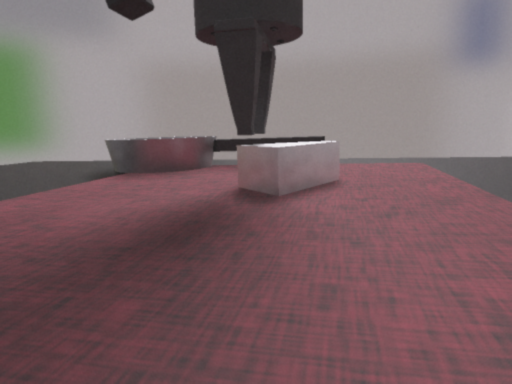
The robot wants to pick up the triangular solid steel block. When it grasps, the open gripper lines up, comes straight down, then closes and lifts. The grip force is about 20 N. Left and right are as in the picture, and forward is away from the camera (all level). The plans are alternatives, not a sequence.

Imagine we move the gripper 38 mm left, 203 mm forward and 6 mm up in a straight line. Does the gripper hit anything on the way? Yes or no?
No

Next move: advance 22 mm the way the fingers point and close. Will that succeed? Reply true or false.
false

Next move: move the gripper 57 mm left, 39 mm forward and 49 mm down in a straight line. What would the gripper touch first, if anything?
The table

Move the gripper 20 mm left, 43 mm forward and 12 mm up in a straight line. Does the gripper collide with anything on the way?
No.

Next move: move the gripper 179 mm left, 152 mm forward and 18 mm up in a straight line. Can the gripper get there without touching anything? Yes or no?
Yes
